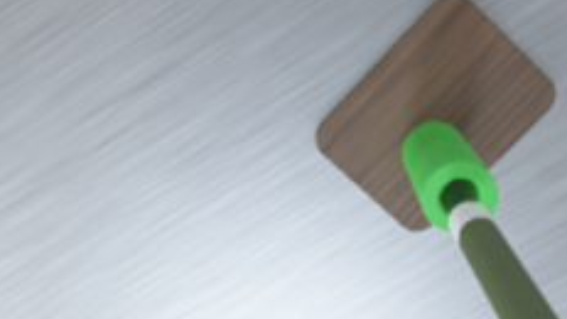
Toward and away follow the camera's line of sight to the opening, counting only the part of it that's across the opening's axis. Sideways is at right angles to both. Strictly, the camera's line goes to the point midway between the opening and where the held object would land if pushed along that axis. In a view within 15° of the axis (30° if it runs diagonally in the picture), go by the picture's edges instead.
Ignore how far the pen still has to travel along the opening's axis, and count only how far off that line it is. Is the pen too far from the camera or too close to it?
Too far from the camera, by 2 mm.
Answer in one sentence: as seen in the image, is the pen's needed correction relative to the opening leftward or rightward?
Its needed correction is rightward.
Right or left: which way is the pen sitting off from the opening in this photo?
left
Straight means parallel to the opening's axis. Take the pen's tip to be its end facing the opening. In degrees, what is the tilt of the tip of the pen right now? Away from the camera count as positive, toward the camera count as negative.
-7.7°
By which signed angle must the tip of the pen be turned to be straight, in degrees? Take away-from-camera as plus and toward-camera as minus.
+7.7°
